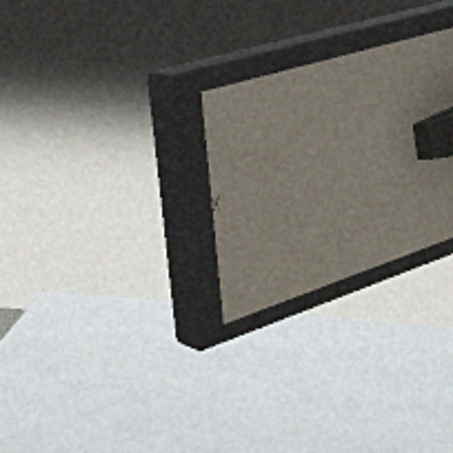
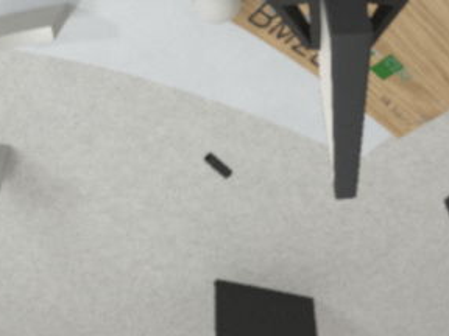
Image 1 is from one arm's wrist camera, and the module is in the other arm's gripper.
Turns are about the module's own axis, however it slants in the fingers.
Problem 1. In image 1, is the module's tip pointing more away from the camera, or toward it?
toward

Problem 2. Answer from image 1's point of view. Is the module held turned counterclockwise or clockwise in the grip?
clockwise

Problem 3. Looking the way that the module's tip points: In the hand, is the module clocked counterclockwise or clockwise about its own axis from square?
counterclockwise

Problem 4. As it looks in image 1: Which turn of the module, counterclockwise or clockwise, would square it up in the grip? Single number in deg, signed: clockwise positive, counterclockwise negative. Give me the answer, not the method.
-7

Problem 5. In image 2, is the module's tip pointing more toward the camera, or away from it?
away
